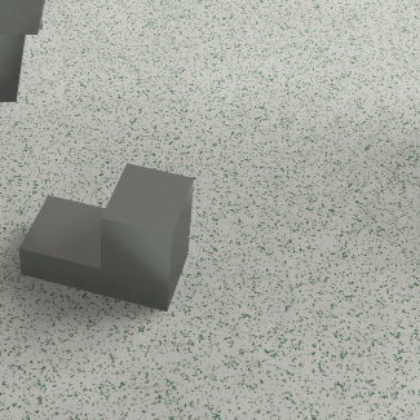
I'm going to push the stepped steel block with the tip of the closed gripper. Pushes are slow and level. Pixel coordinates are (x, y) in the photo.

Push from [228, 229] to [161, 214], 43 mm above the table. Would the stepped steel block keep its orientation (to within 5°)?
Yes
